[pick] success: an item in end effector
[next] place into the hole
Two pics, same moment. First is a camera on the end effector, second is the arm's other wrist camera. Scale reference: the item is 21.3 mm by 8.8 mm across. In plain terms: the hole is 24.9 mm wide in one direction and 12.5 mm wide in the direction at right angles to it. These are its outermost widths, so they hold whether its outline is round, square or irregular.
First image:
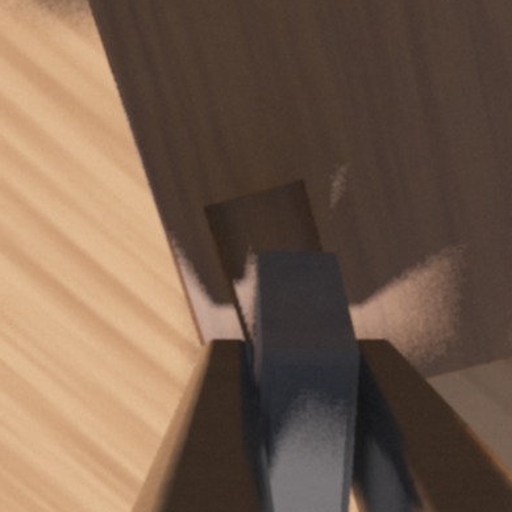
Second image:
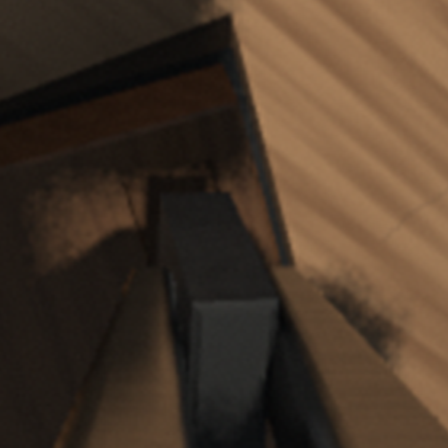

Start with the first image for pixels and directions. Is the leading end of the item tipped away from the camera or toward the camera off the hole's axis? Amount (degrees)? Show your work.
If it were straight, the item would be seen about 29° from end-on
It's seen about 26° from end-on
Its rear end leans 29 - 26 = 3° toward the camera, so its leading end points away from the camera
Final answer: Away, 3 degrees
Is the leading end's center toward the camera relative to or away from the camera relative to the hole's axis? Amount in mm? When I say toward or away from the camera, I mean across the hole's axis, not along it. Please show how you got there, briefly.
The first image: leading end at (292, 332), hole at (279, 283)
The second image: leading end at (190, 263), hole at (190, 249)
Let g be the gap along the axis, d the offset away from the first image's camera, and s the offset to the right in the first image
s ≈ 0.2 mm
In the first image it looks 6.0 mm out along the axis: 0.44 g + 0.9 d = 6.0
In the second image it looks 1.7 mm out along the axis: 0.47 g - 0.88 d + 0.03 s = 1.7
Solving: g = 8.4 mm, d = 2.6 mm
Final answer: Away, 2.6 mm
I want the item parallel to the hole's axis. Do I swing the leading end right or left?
Left
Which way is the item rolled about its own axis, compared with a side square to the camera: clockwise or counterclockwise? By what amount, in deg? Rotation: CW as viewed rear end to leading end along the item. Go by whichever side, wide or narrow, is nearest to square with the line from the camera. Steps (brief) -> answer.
Across its leading end, its midline runs from (263, 331) to (322, 333)
Square to the camera, that would run from (263, 335) to (322, 329)
So it's rolled about 8° clockwise
Final answer: Clockwise, 8 degrees
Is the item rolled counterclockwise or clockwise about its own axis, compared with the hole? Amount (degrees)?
Clockwise, 17 degrees
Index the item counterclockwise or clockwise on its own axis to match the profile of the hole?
Counterclockwise
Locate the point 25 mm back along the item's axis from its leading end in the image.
(305, 450)
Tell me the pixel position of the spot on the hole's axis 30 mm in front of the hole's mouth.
(311, 417)
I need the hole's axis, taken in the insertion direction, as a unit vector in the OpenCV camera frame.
[0.00, -0.35, 0.94]
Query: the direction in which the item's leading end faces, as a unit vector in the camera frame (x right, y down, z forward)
[0.07, -0.31, 0.95]
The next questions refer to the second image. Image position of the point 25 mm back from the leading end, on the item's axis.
(228, 385)
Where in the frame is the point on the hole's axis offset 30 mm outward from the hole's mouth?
(216, 378)
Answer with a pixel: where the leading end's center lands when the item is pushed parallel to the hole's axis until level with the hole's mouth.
(184, 234)
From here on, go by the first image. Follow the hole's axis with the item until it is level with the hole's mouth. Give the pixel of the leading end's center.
(285, 300)
